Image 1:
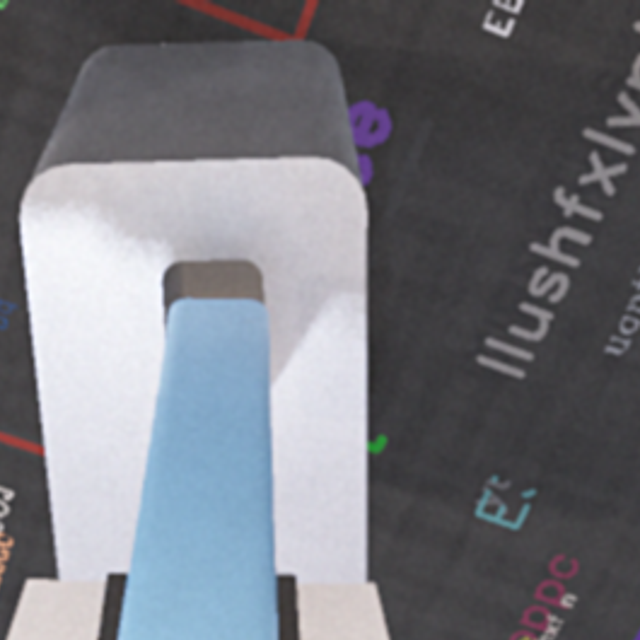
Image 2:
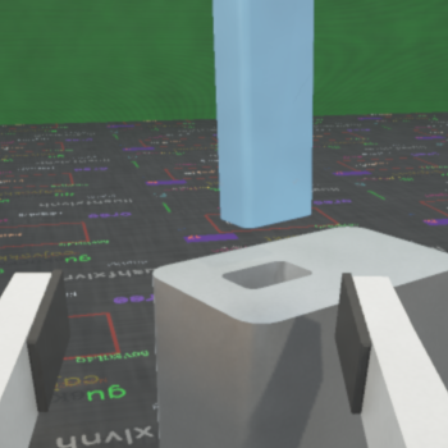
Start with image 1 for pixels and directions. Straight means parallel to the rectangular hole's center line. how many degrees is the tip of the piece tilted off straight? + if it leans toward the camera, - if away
-2°

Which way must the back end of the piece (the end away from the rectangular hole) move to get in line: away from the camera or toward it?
Away from the camera

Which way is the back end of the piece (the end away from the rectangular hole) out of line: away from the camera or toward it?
Toward it

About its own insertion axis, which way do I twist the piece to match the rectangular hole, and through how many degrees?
Counterclockwise, through 3 degrees.

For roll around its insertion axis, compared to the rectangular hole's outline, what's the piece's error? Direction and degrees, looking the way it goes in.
Clockwise 3°

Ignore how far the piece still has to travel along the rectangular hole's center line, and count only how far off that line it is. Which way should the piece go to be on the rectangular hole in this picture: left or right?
left
